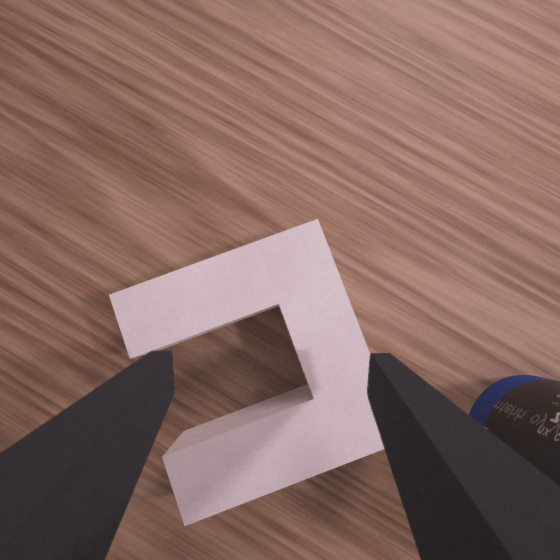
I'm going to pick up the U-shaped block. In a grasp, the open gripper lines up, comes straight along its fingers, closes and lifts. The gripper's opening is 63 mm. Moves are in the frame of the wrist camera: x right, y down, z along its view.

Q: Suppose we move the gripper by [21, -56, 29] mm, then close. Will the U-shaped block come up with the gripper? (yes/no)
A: no

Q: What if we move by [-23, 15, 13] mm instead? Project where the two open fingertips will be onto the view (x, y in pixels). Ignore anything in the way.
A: [120, 403] and [296, 405]

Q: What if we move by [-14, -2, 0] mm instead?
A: [131, 364] and [325, 367]
